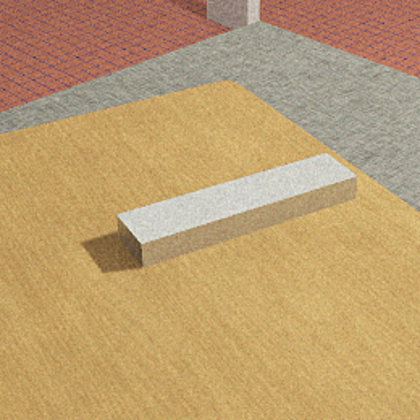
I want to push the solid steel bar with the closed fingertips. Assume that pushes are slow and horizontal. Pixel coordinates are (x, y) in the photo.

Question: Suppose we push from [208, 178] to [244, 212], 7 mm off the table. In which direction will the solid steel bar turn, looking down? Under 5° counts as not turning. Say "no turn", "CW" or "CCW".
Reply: no turn
